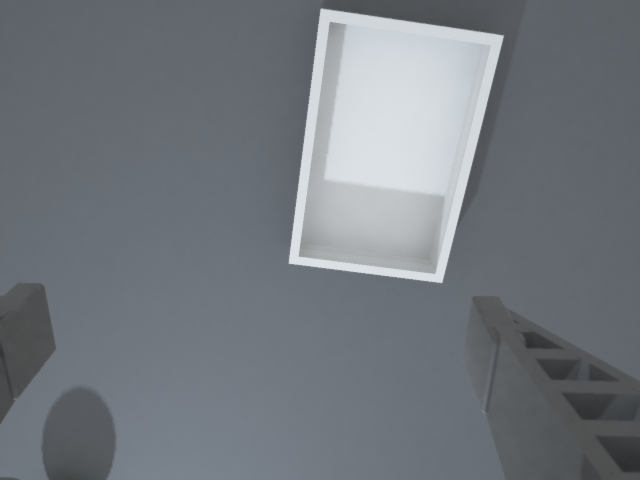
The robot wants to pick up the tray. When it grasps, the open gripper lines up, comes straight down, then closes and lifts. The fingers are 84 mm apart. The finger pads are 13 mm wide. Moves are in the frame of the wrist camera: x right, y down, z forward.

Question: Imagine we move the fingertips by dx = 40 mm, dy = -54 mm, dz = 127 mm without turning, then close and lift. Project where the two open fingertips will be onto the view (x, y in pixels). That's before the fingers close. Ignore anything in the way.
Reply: [287, 149] and [483, 155]

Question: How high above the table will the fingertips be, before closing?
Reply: 11 mm

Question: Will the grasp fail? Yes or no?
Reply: No

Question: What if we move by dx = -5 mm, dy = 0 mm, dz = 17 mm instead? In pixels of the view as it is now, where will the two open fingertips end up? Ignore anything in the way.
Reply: [67, 306] and [427, 317]

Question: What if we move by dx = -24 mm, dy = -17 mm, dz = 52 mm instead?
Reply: [56, 236] and [340, 244]
